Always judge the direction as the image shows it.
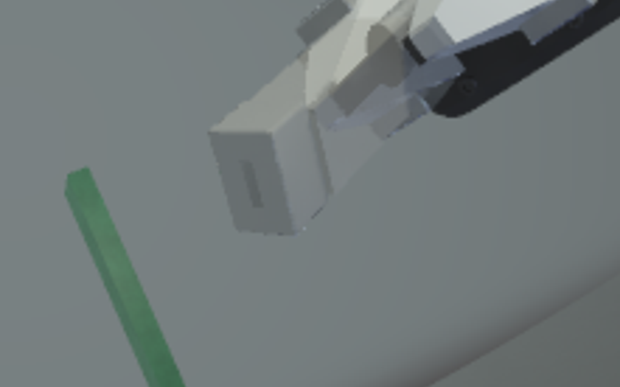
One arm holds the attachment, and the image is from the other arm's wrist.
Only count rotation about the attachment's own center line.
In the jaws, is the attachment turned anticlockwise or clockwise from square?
clockwise
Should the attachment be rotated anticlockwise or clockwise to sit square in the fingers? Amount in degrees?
29 deg anticlockwise
